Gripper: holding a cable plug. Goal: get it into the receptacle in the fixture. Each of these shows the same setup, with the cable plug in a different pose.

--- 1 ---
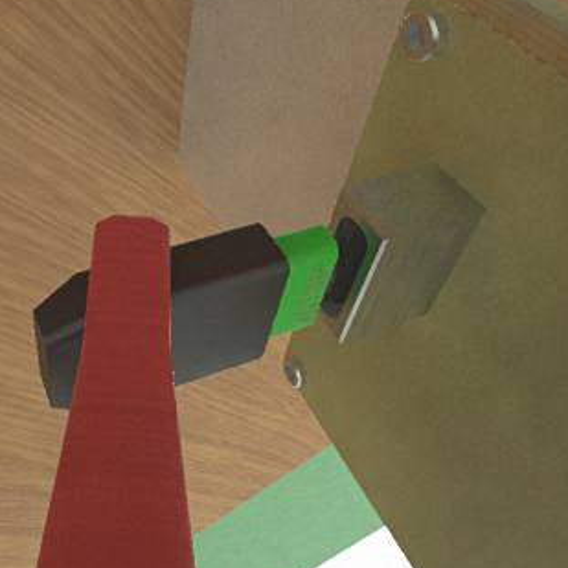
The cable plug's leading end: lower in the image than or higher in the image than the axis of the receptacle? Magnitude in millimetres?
0 mm
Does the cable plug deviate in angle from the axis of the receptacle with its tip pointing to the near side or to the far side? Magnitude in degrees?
0.0 degrees
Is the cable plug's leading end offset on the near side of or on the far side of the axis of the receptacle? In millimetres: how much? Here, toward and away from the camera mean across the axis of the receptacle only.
0 mm
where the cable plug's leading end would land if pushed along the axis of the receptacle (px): [338, 269]

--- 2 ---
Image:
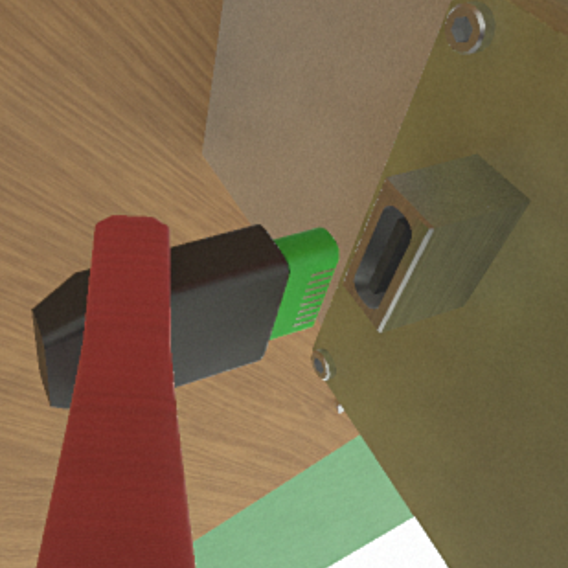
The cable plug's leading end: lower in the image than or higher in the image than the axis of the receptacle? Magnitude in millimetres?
0 mm
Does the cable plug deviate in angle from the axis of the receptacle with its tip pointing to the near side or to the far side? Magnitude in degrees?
0.0 degrees
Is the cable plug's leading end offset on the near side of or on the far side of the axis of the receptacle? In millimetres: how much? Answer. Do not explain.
0 mm
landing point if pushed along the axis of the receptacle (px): [380, 260]

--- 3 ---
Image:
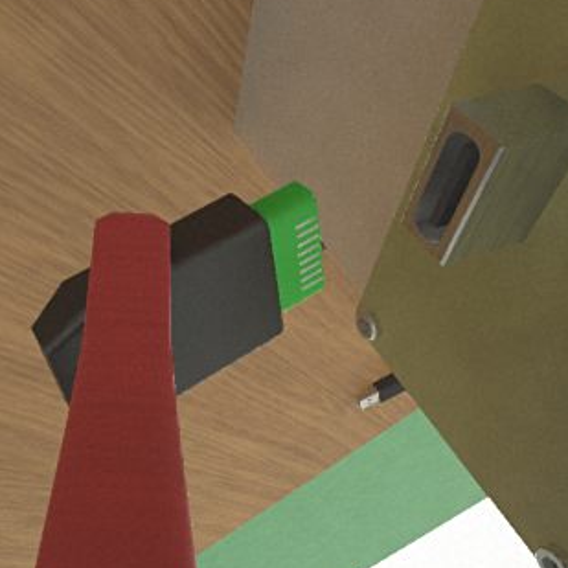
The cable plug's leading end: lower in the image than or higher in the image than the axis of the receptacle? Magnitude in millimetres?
1 mm lower
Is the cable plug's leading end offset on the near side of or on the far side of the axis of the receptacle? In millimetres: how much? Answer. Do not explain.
2 mm to the far side
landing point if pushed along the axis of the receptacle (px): [439, 200]

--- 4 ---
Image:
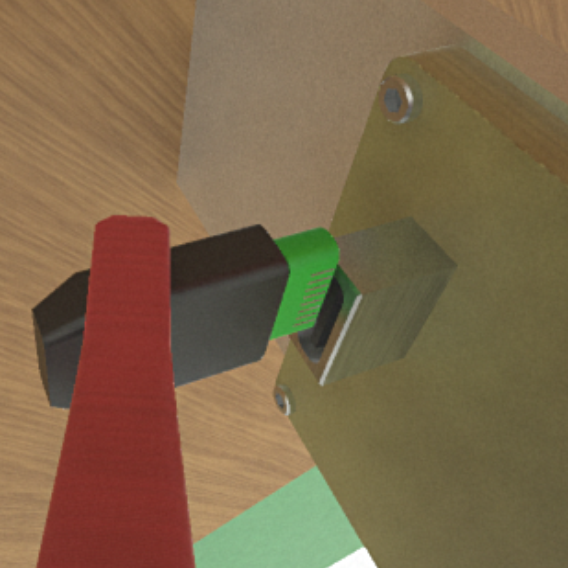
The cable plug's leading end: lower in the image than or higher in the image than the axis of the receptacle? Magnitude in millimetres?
5 mm higher
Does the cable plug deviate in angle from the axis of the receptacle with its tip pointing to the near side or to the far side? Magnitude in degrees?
0.0 degrees
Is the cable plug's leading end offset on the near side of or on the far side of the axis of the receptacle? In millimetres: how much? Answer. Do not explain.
7 mm to the near side
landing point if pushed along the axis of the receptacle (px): [329, 275]

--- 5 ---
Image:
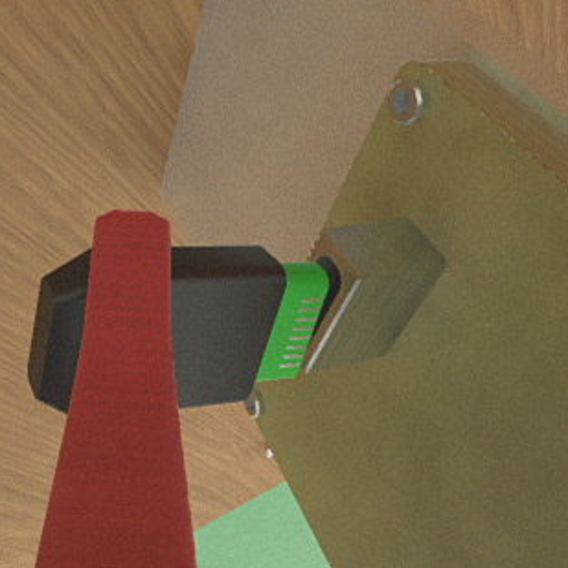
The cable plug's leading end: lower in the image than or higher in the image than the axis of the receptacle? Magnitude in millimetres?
2 mm lower
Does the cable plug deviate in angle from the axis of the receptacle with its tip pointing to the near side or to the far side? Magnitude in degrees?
6.1 degrees to the far side
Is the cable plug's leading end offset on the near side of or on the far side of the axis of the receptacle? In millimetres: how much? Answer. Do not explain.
4 mm to the near side
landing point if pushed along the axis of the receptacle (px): [330, 315]

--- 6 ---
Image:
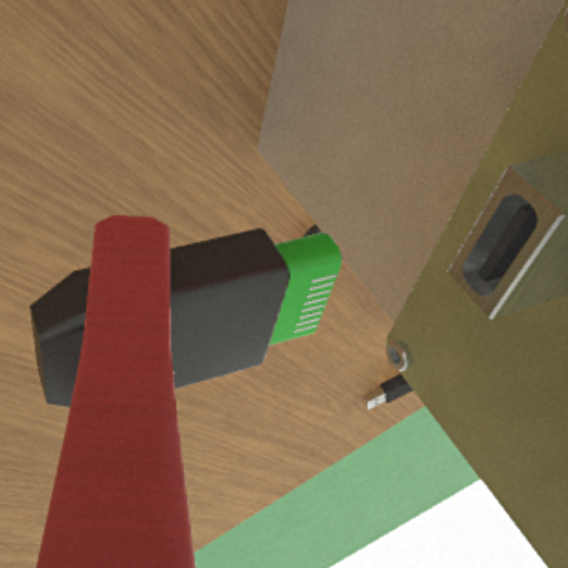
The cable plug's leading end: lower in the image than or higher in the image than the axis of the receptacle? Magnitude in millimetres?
2 mm higher
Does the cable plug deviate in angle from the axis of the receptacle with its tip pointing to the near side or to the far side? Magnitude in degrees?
1.2 degrees to the near side
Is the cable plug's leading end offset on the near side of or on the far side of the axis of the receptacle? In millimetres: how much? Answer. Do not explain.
1 mm to the far side
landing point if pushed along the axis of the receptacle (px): [485, 235]

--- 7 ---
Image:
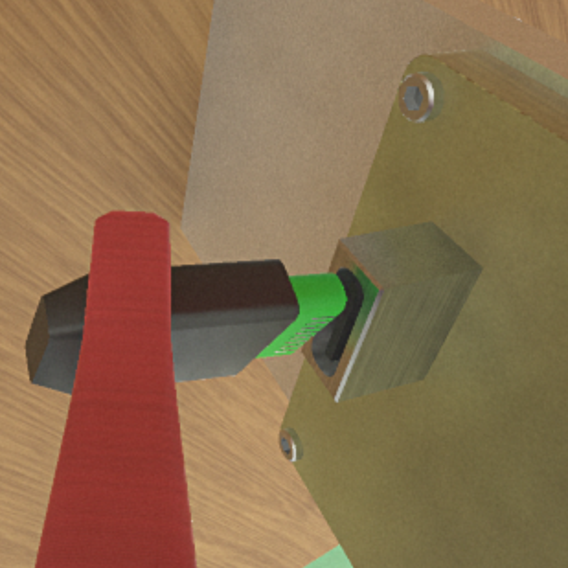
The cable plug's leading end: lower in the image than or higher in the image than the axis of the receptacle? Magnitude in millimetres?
2 mm higher
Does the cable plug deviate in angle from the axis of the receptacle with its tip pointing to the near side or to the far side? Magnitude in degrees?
3.9 degrees to the far side
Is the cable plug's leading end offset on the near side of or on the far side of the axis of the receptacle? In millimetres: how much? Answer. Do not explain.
1 mm to the far side
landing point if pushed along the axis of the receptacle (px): [326, 311]

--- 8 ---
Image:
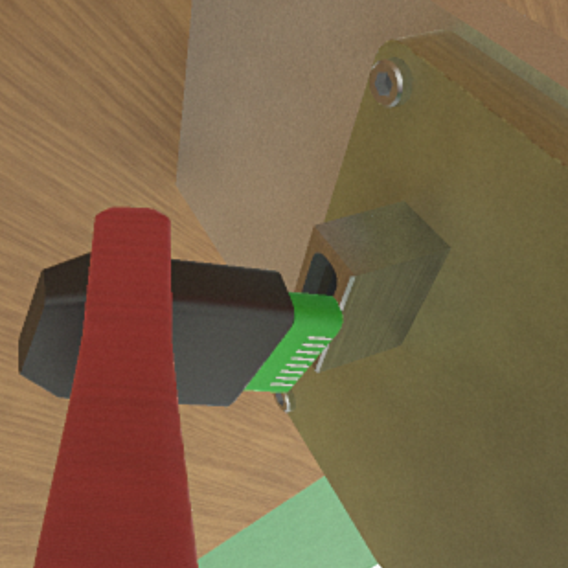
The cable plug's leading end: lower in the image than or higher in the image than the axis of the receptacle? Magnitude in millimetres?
6 mm lower
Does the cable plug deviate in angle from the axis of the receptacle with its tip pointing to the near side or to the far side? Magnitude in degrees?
8.8 degrees to the far side
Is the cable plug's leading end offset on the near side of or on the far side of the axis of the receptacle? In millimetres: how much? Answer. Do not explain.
3 mm to the near side
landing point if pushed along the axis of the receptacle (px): [336, 336]
